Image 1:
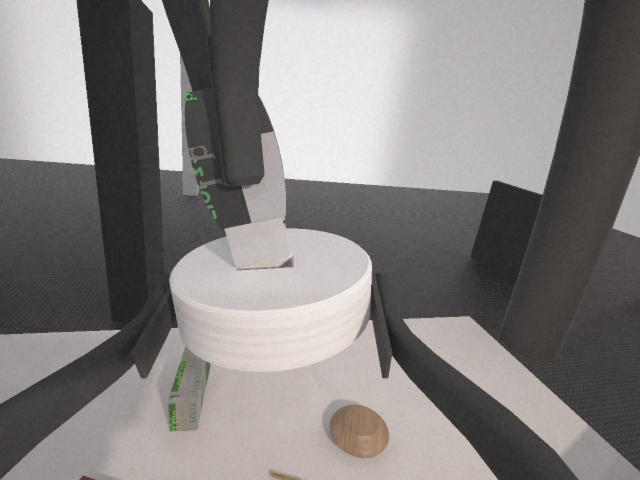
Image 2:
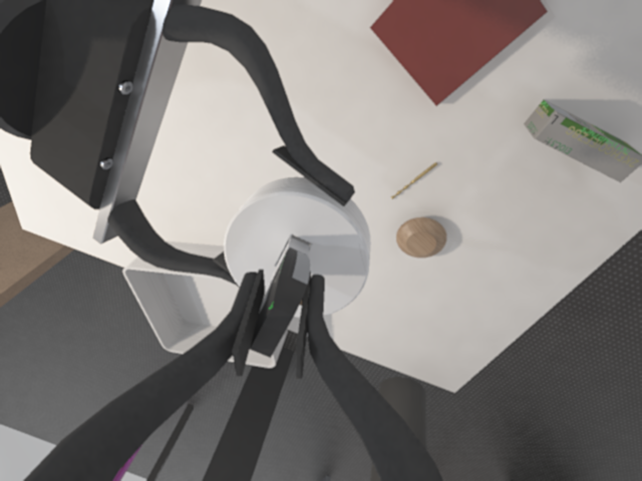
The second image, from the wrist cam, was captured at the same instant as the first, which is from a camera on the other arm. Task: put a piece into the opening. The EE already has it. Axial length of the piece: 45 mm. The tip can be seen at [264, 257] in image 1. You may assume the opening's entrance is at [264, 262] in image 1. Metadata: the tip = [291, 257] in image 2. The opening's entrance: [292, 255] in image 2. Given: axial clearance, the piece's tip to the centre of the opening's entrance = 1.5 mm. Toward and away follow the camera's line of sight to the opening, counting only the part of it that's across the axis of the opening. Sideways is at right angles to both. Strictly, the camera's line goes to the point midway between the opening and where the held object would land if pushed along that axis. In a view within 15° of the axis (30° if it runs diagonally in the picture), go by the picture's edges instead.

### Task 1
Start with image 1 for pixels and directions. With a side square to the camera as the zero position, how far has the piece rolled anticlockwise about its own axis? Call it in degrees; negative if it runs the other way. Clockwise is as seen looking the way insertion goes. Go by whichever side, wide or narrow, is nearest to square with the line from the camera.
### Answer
-8

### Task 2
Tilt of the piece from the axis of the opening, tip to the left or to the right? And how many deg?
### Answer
right, 9 degrees

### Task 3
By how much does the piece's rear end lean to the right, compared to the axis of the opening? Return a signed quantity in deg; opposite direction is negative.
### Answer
-9

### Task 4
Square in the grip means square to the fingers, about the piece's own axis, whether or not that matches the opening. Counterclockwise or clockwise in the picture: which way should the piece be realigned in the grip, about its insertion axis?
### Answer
counterclockwise

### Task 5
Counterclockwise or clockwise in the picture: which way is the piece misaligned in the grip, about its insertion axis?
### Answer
clockwise

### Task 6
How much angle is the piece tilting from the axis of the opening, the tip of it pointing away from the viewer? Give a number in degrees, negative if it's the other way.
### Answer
-4

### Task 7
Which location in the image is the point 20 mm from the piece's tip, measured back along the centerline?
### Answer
[246, 188]

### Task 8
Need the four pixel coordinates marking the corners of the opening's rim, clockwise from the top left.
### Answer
[238, 258], [291, 255], [291, 266], [234, 269]

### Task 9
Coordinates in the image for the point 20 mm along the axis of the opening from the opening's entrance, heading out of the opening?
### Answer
[258, 193]

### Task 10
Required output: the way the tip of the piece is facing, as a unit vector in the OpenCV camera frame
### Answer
[0.19, 0.93, 0.33]

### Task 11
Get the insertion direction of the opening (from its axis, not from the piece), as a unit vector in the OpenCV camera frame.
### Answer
[0.02, 0.93, 0.36]

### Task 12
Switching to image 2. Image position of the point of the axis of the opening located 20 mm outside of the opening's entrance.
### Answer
[279, 287]

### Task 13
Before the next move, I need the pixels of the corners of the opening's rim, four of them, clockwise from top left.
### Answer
[292, 235], [310, 244], [293, 274], [276, 265]

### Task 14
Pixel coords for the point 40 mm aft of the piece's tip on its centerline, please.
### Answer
[274, 321]

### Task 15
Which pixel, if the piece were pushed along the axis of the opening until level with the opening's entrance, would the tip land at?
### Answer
[292, 255]

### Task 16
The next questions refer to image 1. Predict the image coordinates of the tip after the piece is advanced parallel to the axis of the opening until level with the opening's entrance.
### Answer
[264, 262]
